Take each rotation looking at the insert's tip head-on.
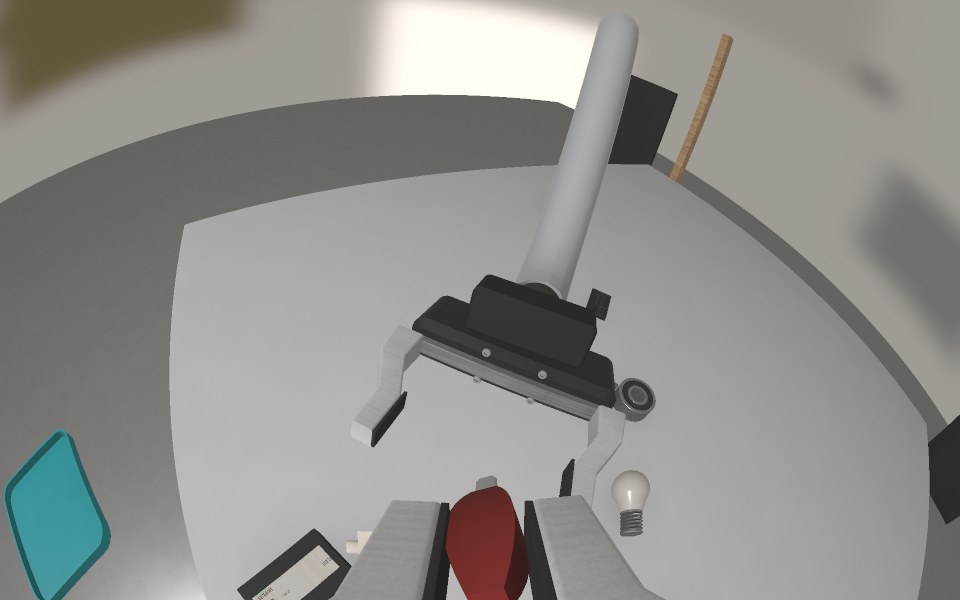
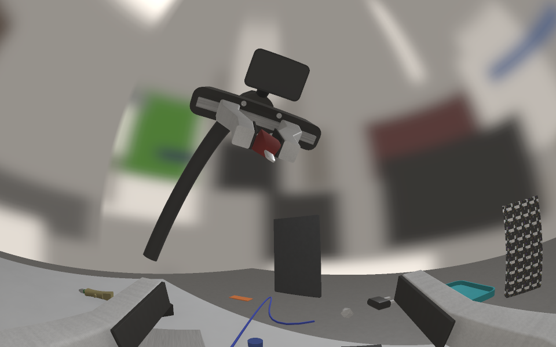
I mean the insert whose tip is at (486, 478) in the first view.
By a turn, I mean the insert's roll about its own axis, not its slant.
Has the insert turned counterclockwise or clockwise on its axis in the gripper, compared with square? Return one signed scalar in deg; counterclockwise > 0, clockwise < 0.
-15
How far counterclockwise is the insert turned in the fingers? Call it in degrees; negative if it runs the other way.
-15
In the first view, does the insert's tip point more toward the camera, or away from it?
away
